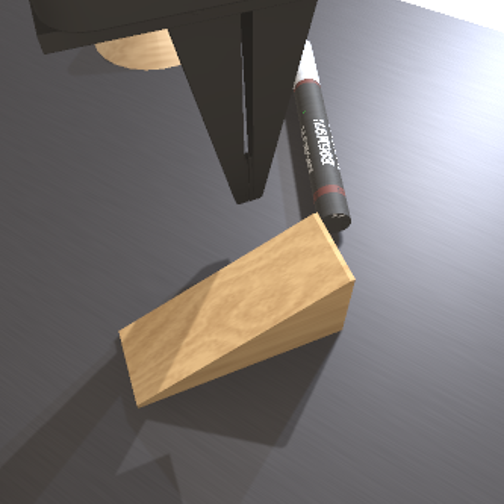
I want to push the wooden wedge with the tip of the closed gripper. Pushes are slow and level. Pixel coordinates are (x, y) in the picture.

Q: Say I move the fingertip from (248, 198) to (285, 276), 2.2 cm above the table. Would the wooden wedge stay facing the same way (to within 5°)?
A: No.

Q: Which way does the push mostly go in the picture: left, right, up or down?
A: down
